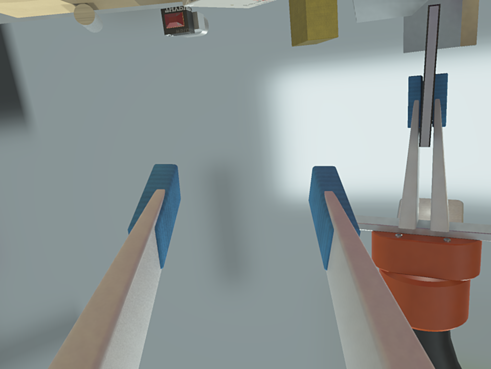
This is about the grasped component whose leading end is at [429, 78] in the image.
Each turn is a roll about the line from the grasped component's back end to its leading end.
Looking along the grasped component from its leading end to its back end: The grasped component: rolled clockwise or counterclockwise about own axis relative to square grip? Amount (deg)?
Clockwise, 2°
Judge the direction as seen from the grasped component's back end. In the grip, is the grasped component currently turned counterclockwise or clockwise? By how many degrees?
Counterclockwise, 2°
